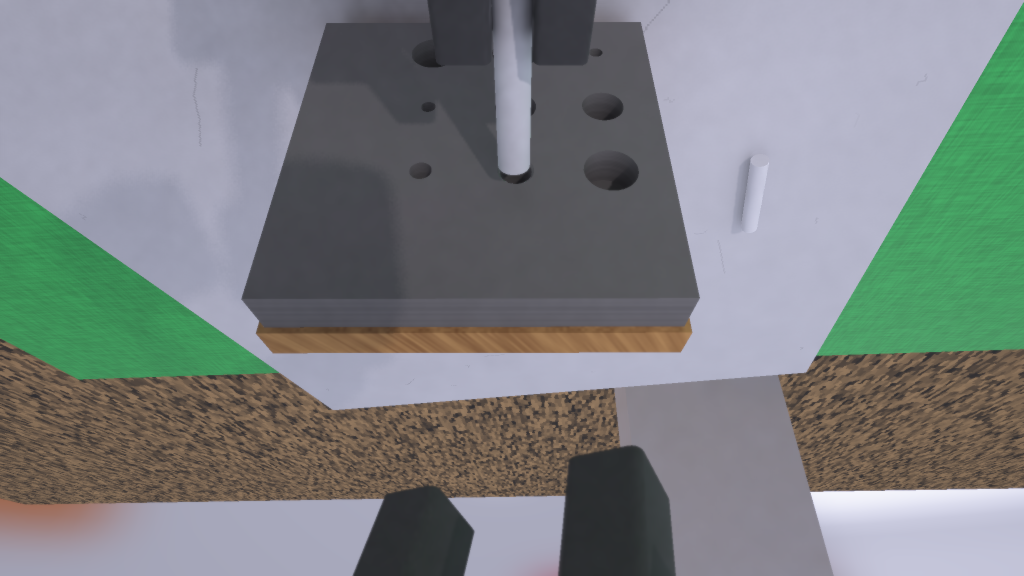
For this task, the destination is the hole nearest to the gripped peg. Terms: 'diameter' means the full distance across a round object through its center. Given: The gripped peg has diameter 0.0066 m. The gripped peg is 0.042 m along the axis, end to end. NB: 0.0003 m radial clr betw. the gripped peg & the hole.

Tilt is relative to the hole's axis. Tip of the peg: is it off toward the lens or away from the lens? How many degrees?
Toward the lens, 7°

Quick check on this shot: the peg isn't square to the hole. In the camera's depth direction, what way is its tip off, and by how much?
Toward the camera, 7°

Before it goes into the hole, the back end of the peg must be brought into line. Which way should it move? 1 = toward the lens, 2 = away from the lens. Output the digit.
1

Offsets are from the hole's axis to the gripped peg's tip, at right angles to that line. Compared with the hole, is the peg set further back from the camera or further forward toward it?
Further forward

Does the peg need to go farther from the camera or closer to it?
Farther from the camera, by 5 mm.

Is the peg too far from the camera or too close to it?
Too close to the camera, by 5 mm.
